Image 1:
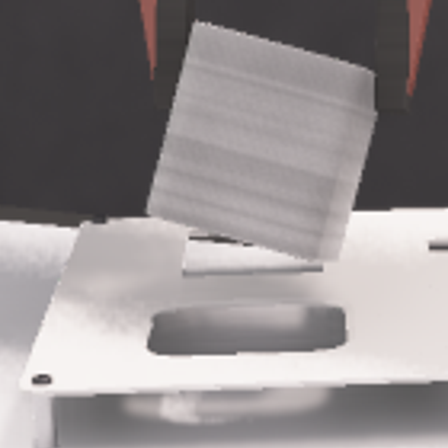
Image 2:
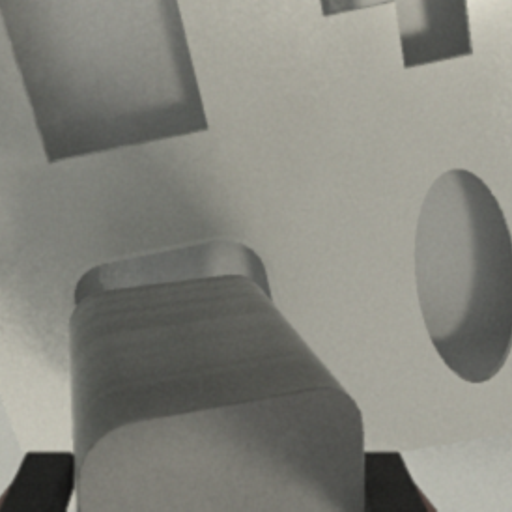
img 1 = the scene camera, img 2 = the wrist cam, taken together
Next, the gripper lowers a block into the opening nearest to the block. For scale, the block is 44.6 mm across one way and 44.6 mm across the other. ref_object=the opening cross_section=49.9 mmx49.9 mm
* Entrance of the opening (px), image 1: (248, 325)
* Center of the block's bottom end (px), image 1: (244, 238)
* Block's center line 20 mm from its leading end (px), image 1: (263, 162)
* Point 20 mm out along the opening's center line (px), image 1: (243, 249)
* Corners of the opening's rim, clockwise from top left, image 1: (154, 304), (344, 298), (348, 348), (143, 355)
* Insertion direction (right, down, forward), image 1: [0.00, 0.95, 0.32]
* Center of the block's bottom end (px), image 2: (171, 378)
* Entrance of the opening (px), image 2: (182, 336)
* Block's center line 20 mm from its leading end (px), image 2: (190, 431)
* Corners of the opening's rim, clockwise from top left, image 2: (63, 273), (257, 235), (294, 394), (115, 427)
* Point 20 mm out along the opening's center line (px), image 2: (178, 396)
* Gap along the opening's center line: 0.021 m
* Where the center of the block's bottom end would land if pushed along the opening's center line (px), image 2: (176, 315)
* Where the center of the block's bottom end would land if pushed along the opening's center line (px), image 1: (248, 319)

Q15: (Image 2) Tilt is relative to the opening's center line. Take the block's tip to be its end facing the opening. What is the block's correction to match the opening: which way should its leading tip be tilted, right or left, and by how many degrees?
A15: Right, 13 degrees

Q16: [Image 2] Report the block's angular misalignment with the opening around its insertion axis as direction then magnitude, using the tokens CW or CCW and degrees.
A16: CW 13

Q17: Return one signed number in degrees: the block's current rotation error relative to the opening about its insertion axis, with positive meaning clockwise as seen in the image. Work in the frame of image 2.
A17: 13

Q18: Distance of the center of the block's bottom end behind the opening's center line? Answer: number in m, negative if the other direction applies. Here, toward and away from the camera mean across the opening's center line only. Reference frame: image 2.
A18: -0.006

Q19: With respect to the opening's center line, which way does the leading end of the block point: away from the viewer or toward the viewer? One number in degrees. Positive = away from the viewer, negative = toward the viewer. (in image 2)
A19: +15

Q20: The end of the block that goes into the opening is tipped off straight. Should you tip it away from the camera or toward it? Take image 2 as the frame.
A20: toward
